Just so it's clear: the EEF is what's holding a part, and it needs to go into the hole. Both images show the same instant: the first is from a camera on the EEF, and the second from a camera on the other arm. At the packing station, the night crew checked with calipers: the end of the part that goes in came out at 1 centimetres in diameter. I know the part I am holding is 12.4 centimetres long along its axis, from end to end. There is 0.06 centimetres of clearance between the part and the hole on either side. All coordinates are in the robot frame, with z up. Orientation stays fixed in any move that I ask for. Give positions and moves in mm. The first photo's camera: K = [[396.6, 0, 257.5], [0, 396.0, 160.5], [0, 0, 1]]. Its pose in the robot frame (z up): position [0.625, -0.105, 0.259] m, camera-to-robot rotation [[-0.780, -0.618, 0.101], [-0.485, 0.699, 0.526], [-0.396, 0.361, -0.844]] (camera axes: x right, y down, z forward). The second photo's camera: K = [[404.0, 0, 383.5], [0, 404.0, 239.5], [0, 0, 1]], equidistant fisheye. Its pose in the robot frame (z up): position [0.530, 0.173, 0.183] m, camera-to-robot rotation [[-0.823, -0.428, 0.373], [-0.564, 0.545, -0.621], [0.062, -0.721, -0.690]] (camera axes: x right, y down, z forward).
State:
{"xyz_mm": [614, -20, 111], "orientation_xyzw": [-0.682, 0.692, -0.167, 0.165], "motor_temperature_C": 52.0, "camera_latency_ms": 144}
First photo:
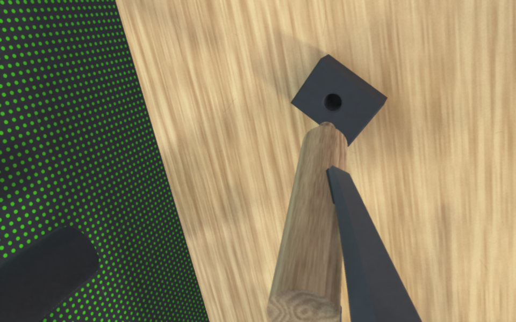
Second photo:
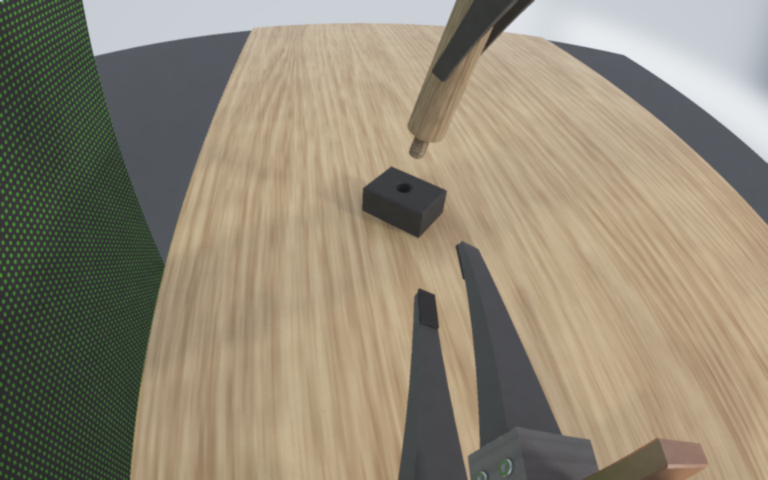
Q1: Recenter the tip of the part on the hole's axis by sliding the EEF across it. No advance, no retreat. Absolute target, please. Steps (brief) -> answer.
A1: Now at [614, -20, 111]
Move by [8, -4, 0]
x: 614 + 8 = 622
y: -20 - 4 = -24
z: 111 + 0 = 111
Answer: [622, -24, 111]
